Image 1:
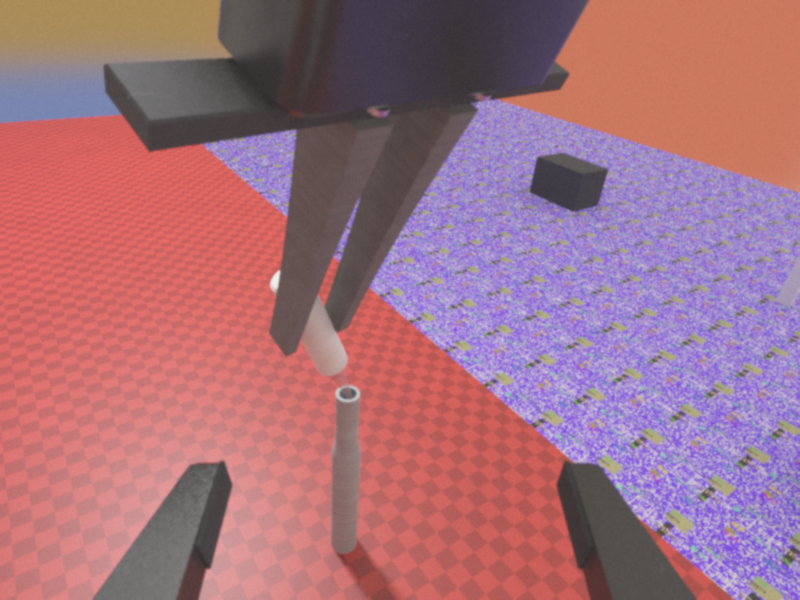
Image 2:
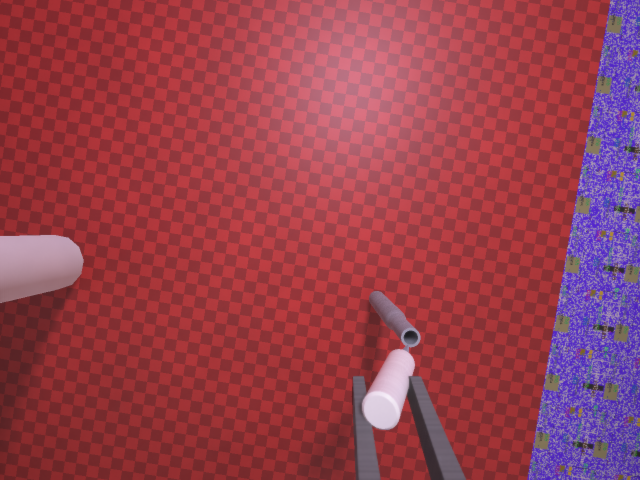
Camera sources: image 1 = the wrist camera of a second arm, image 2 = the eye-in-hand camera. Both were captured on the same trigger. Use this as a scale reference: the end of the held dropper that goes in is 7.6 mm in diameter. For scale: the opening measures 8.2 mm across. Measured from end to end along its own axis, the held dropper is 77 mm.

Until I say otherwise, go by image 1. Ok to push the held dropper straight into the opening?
Not yet. Swing the held dropper's rear end 17° to the right and 14° away from the viewer, pivoting on its tip. Move the held dropper 1.3 mm to the left and 4.7 mm away from the viewer. Then slide it straight in.
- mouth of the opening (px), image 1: (347, 393)
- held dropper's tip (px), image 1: (350, 398)
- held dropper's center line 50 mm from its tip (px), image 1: (314, 327)
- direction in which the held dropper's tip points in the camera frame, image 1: [0.22, 0.67, 0.71]
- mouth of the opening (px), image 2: (410, 337)
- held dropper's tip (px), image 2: (407, 346)
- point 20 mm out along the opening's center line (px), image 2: (421, 349)
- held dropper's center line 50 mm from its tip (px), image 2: (392, 381)
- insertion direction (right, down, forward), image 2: [0.00, -0.02, 1.00]
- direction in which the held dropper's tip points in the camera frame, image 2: [0.37, 0.00, 0.93]
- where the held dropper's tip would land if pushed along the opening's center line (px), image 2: (407, 345)
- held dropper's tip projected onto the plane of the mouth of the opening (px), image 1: (350, 400)
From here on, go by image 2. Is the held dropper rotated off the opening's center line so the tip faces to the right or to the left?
right
